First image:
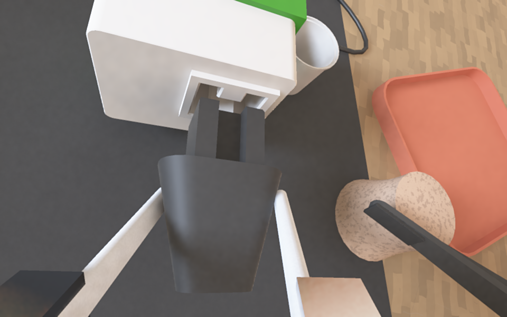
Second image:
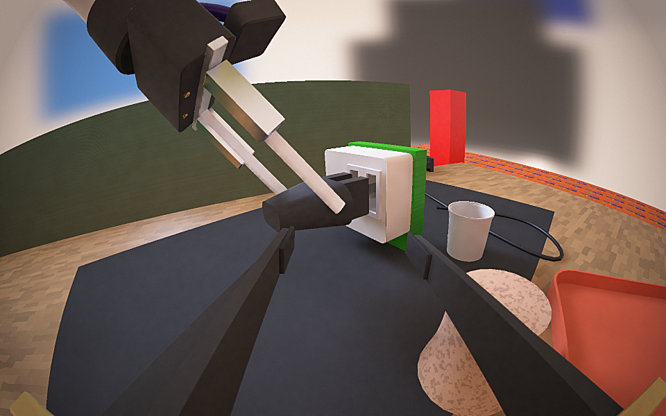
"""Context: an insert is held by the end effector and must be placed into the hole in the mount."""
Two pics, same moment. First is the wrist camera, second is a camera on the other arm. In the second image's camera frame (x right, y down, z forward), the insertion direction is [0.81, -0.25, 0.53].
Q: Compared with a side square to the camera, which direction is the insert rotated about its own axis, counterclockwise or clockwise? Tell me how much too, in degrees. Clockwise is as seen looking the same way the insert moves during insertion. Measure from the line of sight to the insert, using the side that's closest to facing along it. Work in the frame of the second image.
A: 21.9° clockwise
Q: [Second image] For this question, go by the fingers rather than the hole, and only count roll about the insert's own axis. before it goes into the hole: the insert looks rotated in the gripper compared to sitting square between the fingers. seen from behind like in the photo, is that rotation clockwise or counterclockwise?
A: clockwise
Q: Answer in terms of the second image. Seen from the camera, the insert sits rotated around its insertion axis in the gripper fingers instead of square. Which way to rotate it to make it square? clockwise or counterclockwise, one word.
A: counterclockwise
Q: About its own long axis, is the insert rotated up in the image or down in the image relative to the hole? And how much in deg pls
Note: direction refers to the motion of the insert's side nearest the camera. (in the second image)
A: 0.0°
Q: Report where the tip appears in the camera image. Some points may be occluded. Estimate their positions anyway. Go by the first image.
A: (224, 117)
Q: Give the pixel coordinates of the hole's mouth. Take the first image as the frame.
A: (225, 107)
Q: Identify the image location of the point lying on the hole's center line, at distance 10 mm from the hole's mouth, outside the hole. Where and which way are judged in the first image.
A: (224, 124)
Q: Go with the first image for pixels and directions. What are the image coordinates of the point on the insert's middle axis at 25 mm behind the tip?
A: (221, 163)
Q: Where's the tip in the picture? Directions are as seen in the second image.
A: (357, 192)
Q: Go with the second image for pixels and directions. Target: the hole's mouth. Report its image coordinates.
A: (362, 190)
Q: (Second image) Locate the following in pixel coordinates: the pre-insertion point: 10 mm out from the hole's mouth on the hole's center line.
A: (353, 193)
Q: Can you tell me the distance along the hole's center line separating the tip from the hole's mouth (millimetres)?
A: 6
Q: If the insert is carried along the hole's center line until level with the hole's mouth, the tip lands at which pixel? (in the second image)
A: (362, 190)
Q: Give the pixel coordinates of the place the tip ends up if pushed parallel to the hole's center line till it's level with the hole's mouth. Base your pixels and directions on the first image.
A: (225, 106)
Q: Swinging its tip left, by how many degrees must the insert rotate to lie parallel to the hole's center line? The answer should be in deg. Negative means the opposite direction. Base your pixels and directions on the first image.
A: -0.1
